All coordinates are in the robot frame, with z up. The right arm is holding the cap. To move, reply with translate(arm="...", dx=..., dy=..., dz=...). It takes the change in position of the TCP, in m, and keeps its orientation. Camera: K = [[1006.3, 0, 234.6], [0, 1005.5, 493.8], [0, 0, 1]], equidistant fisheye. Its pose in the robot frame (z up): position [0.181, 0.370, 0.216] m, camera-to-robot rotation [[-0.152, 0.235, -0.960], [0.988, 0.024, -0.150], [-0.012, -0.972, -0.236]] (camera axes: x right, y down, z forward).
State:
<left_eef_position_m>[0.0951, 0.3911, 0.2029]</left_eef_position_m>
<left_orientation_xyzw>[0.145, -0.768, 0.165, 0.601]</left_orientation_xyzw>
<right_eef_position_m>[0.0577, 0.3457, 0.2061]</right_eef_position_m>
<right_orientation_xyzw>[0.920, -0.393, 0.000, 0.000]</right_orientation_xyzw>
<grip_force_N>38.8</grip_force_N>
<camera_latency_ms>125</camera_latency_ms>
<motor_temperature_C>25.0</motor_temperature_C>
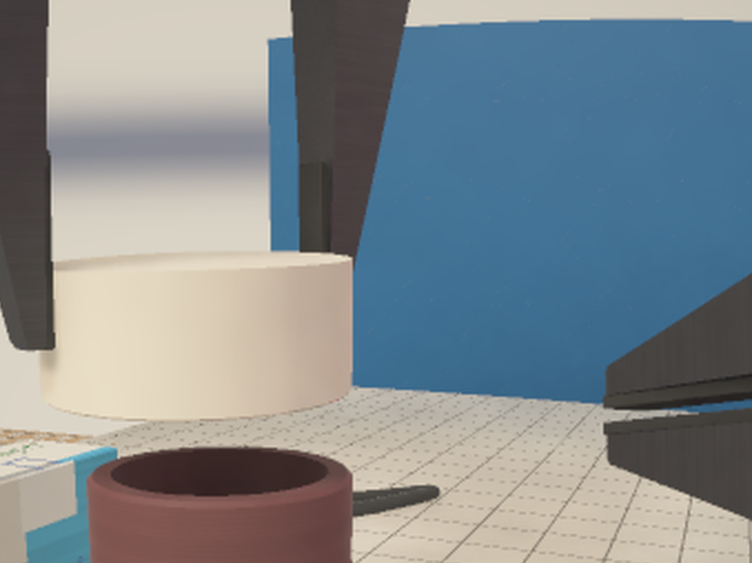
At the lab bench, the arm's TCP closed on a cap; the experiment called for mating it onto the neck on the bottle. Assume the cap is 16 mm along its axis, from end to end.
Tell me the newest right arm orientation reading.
[0.920, -0.393, 0.000, 0.000]
